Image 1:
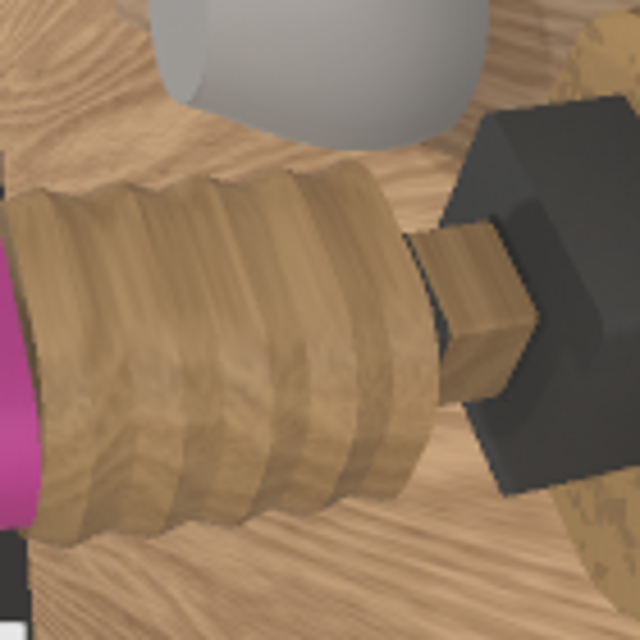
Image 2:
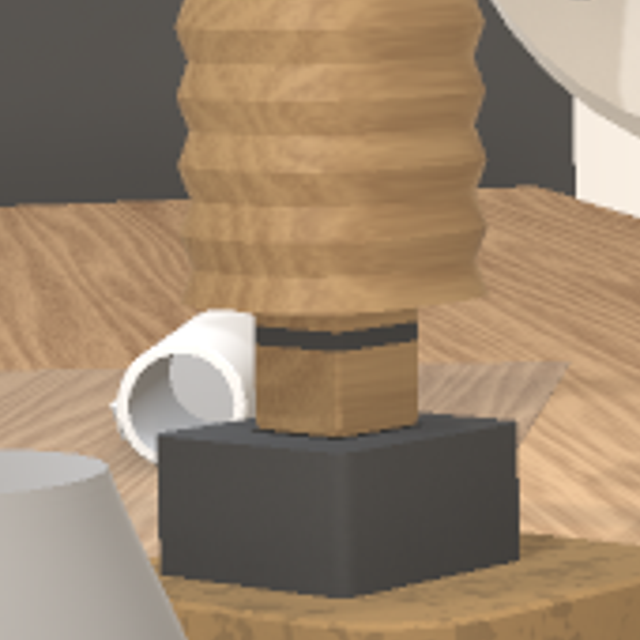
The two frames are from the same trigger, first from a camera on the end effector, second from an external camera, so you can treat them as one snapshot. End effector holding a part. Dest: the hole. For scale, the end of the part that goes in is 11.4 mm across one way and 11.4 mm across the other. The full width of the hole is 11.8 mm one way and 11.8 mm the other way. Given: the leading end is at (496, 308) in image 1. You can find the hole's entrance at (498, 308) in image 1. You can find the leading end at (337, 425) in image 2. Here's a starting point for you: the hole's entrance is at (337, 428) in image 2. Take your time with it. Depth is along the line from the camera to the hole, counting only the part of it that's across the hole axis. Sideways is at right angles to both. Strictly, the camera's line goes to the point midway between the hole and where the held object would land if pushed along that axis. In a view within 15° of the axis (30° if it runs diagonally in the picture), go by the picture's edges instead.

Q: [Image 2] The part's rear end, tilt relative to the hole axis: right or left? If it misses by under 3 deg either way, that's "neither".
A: neither
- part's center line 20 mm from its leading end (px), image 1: (274, 343)
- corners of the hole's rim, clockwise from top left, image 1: (494, 213), (547, 318), (502, 401), (455, 298)
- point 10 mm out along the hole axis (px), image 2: (335, 323)
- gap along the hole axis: 0 mm
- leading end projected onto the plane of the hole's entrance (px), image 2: (337, 428)
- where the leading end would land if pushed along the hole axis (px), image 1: (499, 307)
